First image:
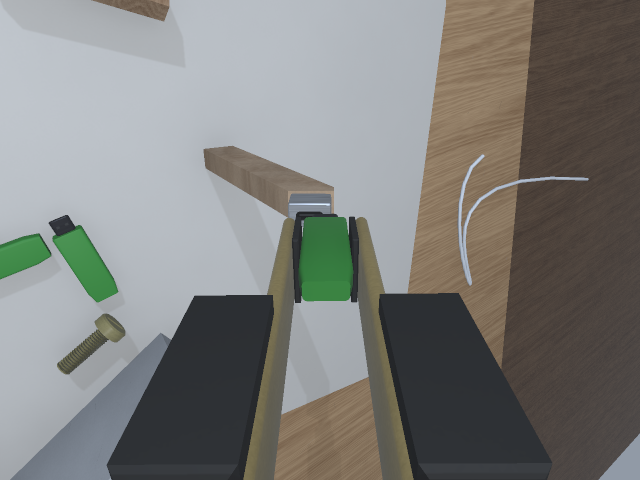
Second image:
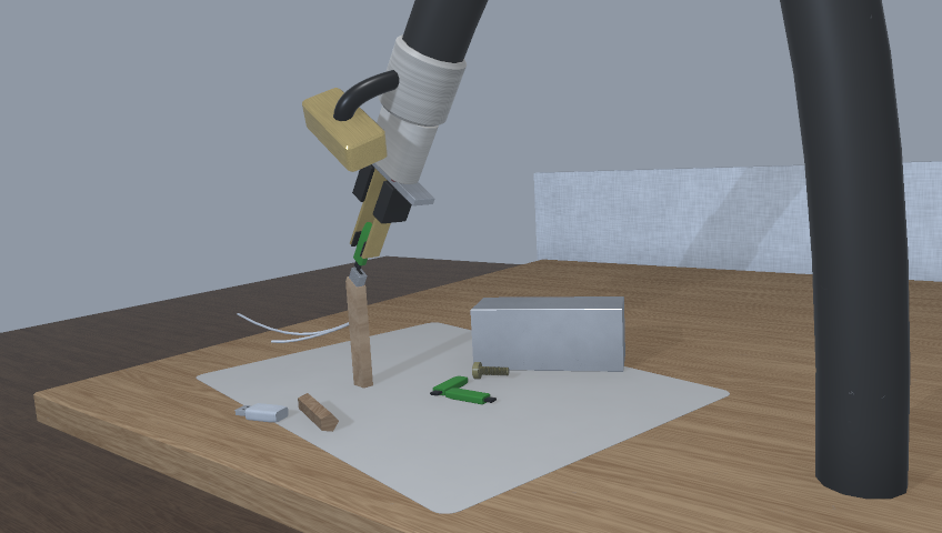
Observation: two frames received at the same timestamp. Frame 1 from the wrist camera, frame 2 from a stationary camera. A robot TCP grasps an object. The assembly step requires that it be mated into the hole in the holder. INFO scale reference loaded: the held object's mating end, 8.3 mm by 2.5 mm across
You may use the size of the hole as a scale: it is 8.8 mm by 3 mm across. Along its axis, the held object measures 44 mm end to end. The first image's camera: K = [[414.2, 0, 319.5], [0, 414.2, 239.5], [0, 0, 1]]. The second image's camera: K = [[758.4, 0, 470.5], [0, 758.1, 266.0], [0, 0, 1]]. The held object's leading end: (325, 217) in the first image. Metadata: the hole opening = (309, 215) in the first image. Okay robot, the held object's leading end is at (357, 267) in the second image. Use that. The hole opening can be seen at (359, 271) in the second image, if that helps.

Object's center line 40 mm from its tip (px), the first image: (325, 281)
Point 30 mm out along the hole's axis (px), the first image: (304, 256)
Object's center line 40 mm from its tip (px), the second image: (369, 230)
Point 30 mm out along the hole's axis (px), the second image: (368, 243)
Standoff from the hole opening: 0.0002 m
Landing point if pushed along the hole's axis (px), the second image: (357, 267)
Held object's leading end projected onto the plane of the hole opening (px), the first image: (325, 216)
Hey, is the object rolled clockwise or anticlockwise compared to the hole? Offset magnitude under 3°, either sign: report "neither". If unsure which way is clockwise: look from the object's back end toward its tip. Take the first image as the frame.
neither
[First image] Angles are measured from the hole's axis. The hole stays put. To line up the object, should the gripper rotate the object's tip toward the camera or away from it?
Rotate the tip 2° away from the camera.
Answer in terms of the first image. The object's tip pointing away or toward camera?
toward
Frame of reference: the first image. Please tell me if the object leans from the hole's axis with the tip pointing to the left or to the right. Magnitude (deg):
Left, 1°
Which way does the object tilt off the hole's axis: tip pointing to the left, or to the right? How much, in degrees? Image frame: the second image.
Left, 1°
